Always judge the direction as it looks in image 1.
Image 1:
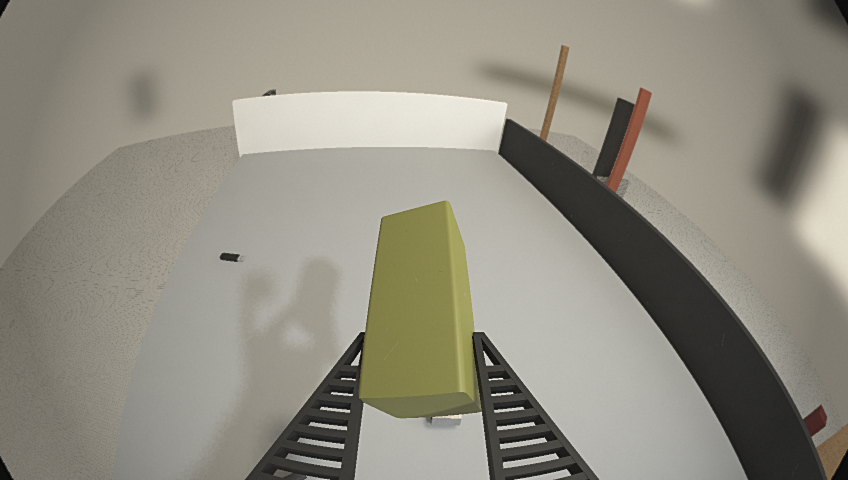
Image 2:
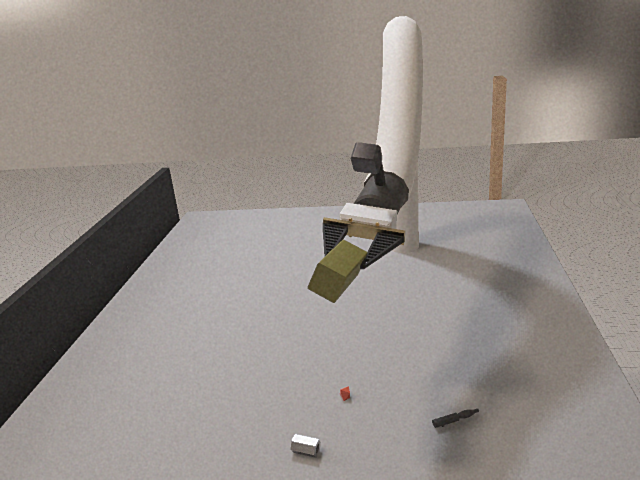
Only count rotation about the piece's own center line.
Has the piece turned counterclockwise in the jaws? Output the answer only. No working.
Yes
